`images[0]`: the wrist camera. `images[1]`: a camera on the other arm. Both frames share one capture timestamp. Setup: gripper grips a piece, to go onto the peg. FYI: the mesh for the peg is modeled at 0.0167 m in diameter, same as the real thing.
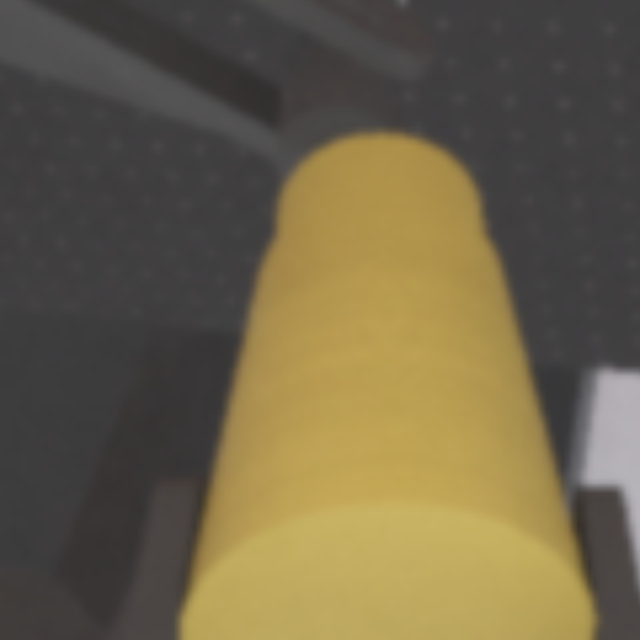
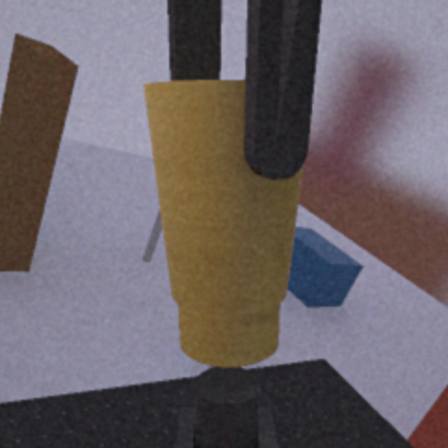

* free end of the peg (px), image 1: (336,159)
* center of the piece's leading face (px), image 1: (379,217)
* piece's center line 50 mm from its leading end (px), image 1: (385,528)
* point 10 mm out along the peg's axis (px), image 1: (333,204)
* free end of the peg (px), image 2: (227,383)
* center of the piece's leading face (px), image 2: (229,341)
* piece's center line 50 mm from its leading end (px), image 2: (228,146)
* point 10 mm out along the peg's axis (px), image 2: (228,349)
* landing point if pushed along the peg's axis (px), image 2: (228,368)
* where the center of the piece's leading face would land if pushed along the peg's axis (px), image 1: (380,179)
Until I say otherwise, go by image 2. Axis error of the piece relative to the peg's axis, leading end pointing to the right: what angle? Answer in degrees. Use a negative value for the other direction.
+1
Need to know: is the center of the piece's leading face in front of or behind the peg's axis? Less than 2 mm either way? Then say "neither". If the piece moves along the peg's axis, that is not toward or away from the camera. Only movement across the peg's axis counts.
behind
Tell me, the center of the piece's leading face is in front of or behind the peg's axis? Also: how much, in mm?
behind, 7 mm
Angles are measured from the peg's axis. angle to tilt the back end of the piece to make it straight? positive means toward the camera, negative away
+2°
